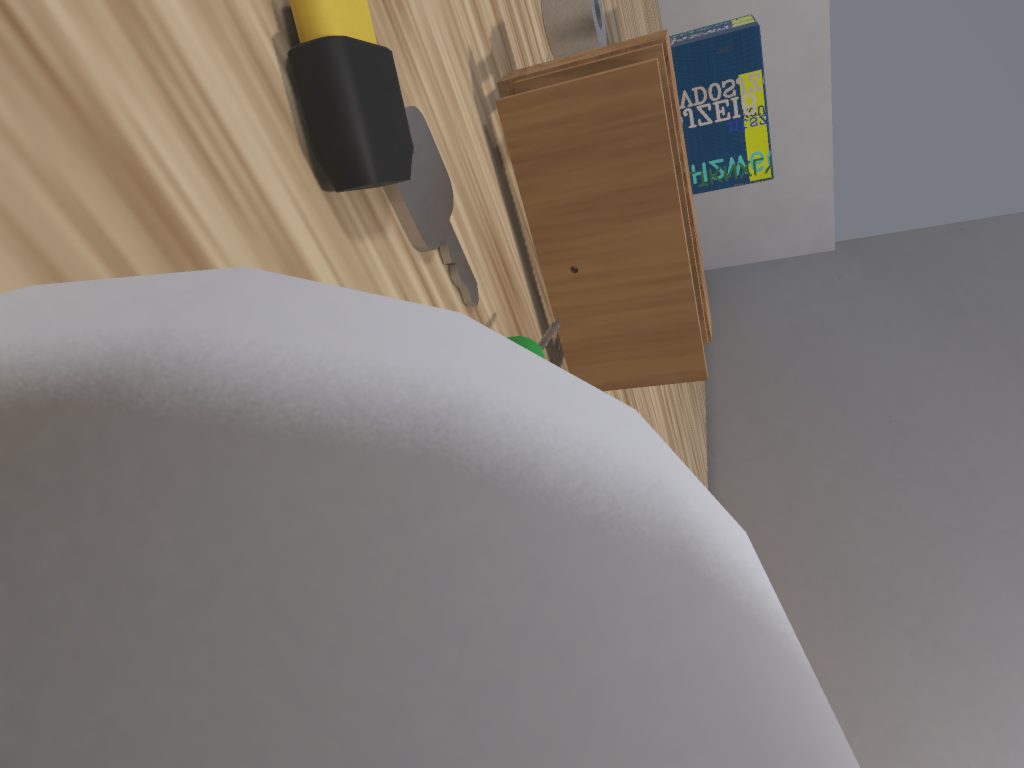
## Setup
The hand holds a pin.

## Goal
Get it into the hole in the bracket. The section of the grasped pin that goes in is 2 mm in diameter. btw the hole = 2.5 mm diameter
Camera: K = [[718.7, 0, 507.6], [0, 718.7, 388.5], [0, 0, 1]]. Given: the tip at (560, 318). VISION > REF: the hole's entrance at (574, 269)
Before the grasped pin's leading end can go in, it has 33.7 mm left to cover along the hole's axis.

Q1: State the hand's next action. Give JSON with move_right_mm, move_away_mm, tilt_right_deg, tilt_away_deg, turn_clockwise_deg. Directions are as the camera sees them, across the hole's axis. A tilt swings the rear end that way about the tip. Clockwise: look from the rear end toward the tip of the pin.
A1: {"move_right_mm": -0.8, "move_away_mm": 1.5, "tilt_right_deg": 7, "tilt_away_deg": 2, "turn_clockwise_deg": 0}
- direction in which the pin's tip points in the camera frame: [0.33, -0.48, 0.81]
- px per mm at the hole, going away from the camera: 2.9
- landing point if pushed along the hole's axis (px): (578, 266)
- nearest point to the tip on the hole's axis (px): (555, 321)
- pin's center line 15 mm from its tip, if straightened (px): (550, 346)
